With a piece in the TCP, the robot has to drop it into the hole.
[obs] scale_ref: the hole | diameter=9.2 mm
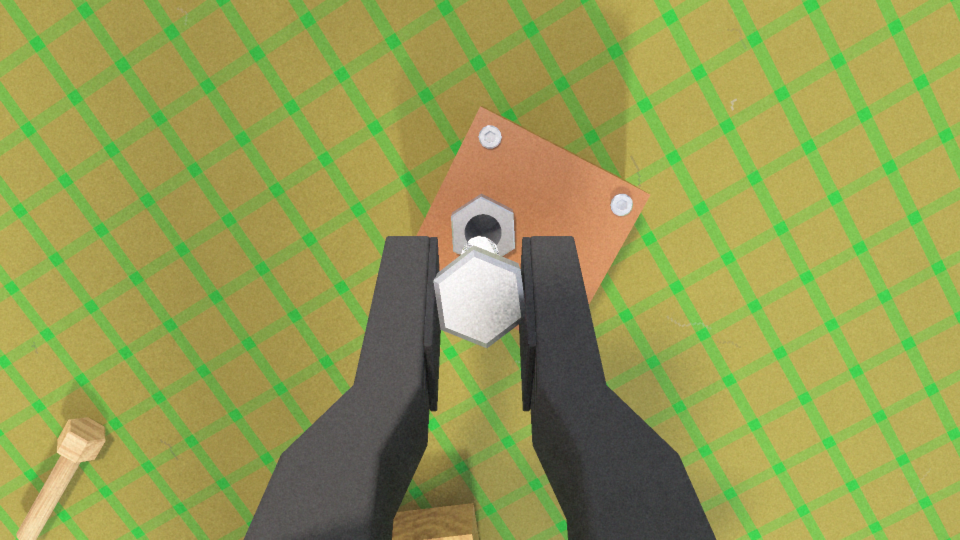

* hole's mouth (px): [483, 232]
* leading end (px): [480, 254]
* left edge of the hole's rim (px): [464, 232]
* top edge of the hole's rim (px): [483, 214]
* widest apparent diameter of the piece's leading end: 36 px
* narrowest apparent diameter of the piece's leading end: 35 px
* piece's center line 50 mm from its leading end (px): [480, 295]
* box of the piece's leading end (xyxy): [462, 236, 498, 272]
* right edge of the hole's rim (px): [501, 232]
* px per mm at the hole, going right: 4.0
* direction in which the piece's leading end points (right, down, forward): [0.00, -0.14, 0.99]
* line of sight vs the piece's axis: 7°
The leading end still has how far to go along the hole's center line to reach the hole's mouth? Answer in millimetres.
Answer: Unclear from nearly end-on: about 16 to 36 mm. A look from the side would help.
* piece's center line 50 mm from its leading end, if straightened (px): [475, 322]
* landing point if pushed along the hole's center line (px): [481, 233]
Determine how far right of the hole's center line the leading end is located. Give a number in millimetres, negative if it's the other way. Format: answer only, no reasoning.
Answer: -0.3
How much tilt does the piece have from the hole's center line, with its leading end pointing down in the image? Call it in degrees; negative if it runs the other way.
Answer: 5
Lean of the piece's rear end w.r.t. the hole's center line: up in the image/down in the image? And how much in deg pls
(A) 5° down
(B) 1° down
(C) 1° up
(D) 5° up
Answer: D
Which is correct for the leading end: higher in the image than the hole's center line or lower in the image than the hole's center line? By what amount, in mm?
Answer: lower, 0.2 mm
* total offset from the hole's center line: 0.4 mm
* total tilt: 5°
